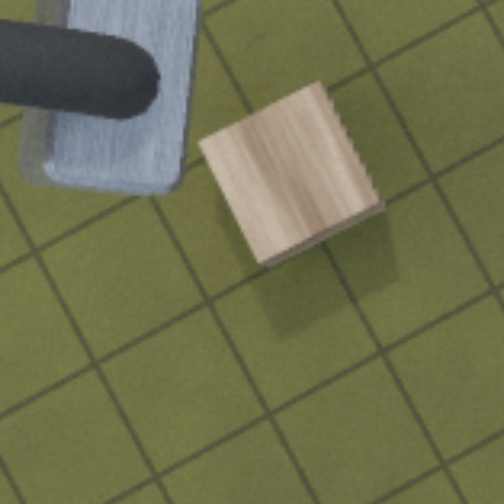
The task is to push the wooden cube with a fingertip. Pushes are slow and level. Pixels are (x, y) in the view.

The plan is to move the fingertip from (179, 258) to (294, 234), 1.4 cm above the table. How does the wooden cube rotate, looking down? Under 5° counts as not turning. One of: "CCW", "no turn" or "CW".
CCW

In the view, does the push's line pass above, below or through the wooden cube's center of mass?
Below it

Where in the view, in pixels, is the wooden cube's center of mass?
(294, 175)

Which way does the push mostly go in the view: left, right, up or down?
right
